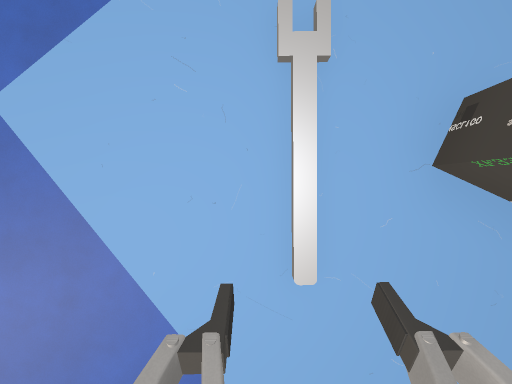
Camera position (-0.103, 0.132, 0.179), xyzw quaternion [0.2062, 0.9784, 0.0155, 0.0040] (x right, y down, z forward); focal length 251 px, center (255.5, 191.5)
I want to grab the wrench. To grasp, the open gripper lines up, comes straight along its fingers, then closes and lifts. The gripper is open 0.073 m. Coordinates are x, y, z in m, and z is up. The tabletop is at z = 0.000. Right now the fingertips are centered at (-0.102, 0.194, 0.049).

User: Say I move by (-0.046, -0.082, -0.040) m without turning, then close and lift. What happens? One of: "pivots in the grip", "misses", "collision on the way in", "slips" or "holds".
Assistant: holds

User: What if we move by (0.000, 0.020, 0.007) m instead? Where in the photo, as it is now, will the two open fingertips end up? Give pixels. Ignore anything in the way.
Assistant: (249, 336) and (395, 335)

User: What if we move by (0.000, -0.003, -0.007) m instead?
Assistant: (232, 282) and (365, 281)
